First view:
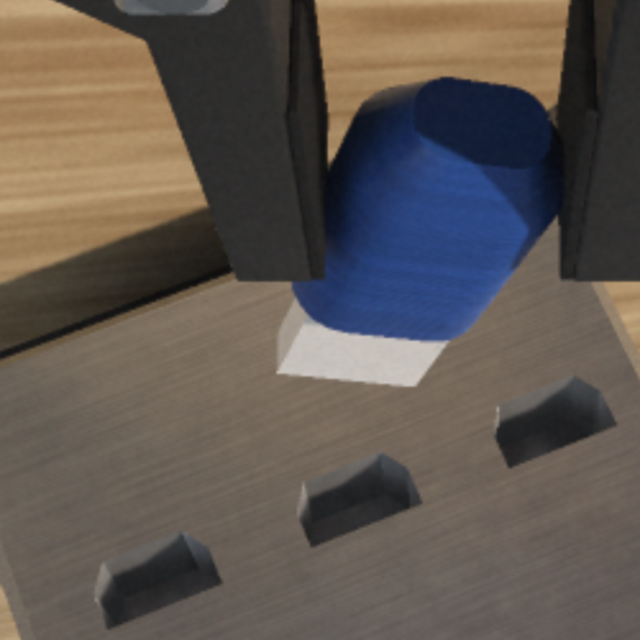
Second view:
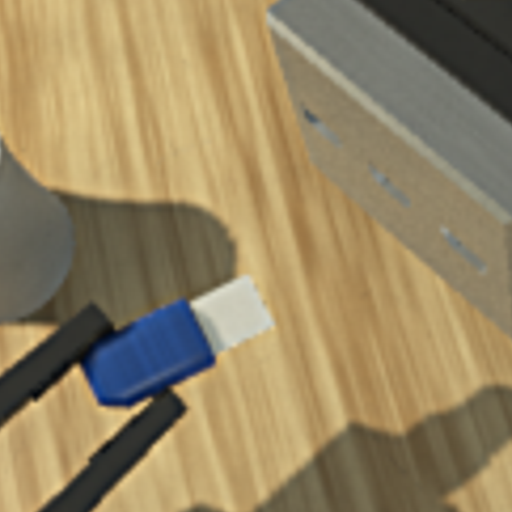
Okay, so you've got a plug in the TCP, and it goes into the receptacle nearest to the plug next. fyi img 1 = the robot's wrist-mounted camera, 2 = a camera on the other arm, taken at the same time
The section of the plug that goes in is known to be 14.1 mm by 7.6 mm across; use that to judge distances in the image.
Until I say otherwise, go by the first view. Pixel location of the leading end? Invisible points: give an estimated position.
(346, 345)
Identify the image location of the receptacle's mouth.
(354, 496)
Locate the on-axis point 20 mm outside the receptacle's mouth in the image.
(346, 440)
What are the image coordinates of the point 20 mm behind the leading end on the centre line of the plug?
(395, 266)
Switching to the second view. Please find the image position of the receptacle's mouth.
(390, 188)
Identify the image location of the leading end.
(260, 301)
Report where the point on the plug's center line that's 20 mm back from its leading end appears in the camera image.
(188, 336)
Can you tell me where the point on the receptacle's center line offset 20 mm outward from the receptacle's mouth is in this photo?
(333, 240)
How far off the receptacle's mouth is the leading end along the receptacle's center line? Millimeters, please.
43.7 mm
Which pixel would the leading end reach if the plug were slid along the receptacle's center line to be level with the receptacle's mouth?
(386, 186)
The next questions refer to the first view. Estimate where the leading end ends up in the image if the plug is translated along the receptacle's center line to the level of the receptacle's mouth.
(364, 483)
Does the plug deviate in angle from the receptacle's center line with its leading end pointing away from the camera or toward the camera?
away
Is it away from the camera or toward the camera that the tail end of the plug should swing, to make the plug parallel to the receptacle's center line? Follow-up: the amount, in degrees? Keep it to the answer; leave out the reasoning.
away, 3 deg
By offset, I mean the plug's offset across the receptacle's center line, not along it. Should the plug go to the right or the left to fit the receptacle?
It should go to the left.
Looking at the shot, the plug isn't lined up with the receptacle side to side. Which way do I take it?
Left
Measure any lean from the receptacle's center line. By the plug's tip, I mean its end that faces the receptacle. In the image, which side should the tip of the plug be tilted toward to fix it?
Right
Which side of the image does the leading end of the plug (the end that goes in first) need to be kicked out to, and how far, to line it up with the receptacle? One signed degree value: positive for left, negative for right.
-15°
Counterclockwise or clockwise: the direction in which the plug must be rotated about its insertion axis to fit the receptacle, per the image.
counterclockwise
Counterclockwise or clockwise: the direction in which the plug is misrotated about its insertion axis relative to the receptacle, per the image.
clockwise
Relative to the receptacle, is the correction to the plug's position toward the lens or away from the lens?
Toward the lens
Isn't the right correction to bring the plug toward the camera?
Yes
